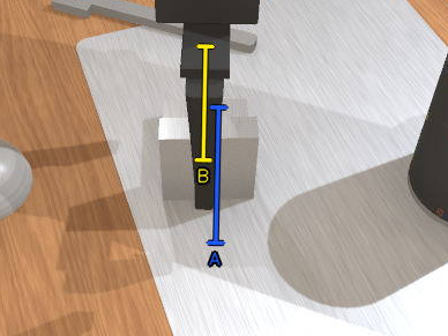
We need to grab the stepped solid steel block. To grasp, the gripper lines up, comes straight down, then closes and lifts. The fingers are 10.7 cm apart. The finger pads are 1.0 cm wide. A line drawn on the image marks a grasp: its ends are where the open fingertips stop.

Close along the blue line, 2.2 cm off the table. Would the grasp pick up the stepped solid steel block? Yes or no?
Yes
